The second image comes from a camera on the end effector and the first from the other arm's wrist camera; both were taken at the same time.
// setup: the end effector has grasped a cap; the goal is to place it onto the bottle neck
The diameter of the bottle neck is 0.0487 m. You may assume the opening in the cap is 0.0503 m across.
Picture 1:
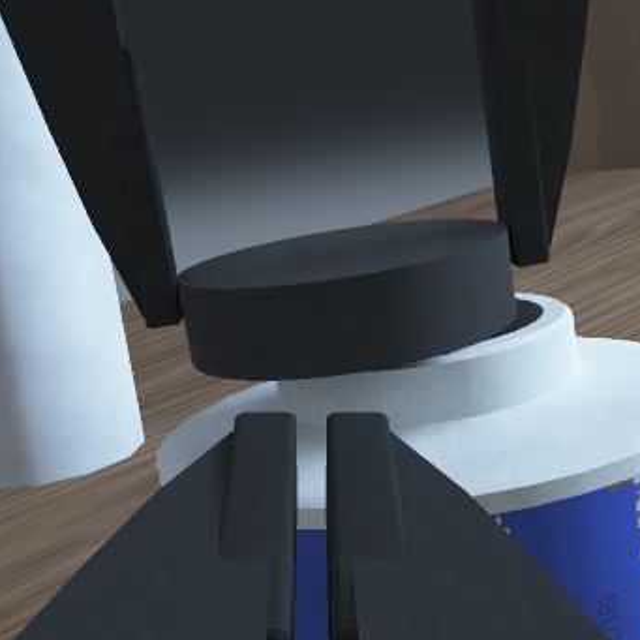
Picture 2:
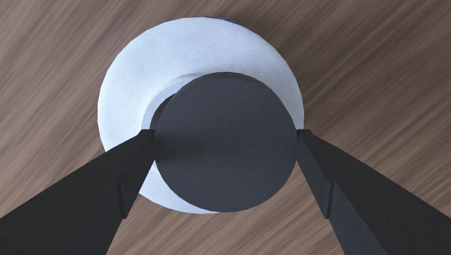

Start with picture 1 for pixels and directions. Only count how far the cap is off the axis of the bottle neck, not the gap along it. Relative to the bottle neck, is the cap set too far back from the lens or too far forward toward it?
Too far forward toward the lens, 1.0 mm.
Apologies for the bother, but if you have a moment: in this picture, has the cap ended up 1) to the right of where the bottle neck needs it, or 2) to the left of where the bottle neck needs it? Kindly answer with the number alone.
2
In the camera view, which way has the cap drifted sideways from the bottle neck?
To the left
